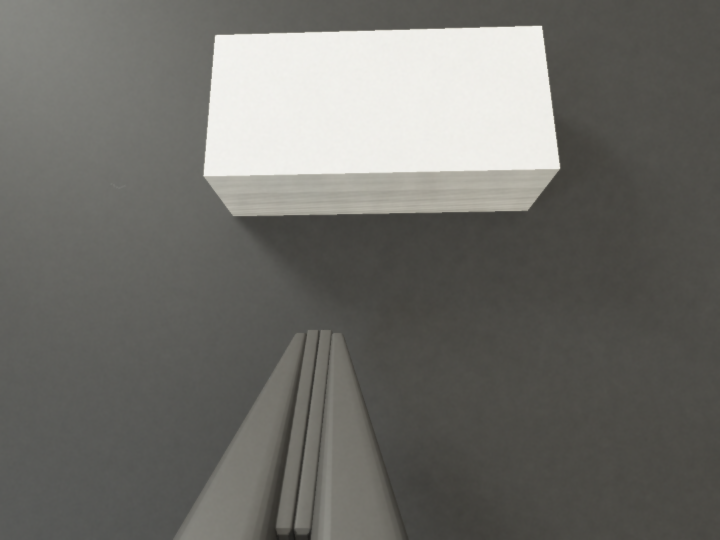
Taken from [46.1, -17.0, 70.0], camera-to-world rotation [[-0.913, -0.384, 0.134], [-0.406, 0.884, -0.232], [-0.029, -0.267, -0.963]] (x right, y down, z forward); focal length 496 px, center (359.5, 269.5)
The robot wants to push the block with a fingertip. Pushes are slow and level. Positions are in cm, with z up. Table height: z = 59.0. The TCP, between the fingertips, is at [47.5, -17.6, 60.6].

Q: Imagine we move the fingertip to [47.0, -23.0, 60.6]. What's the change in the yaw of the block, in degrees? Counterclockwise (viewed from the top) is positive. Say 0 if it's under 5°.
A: 25

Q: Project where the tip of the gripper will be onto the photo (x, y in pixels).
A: [449, 126]

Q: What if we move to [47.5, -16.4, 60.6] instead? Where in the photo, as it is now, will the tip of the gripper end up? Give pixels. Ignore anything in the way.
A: [294, 409]

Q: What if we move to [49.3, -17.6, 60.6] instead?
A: [234, 311]

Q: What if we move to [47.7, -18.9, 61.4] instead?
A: [334, 273]

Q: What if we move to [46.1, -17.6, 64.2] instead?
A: [399, 365]

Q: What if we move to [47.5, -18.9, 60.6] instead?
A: [350, 288]

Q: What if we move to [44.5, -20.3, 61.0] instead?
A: [523, 279]
